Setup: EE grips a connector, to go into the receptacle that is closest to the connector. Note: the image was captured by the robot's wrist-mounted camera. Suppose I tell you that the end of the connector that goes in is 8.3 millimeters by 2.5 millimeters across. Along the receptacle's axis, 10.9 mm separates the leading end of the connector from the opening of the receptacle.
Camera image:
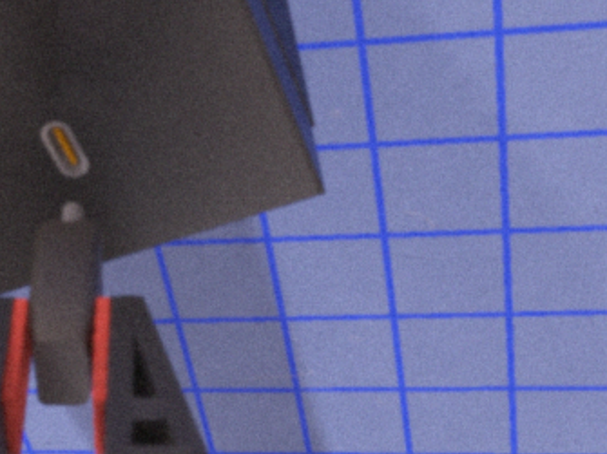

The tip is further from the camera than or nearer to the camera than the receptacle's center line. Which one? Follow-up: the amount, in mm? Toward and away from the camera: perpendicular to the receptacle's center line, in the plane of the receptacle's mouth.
Further, 4.5 mm
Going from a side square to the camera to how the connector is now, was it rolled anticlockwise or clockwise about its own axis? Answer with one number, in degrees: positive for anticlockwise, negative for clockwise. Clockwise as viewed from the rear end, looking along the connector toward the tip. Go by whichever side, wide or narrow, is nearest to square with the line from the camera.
6
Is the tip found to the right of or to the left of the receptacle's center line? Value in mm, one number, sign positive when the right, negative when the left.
2.1
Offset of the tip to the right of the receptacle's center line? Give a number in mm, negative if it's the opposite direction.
2.1
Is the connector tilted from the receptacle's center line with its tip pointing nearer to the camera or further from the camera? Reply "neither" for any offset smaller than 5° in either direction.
neither
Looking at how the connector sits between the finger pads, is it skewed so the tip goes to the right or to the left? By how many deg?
0°
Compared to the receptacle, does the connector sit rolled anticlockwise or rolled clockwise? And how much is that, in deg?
Clockwise, 22°
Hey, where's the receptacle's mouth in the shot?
[65, 149]
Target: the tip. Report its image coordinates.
[73, 225]
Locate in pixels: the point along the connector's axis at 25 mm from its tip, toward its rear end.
[62, 364]
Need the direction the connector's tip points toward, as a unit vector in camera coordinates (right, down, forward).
[-0.02, -0.53, 0.85]
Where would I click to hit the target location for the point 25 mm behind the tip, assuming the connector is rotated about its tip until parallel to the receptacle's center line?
[62, 364]
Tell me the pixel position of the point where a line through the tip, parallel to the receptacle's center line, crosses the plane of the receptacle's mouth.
[77, 176]
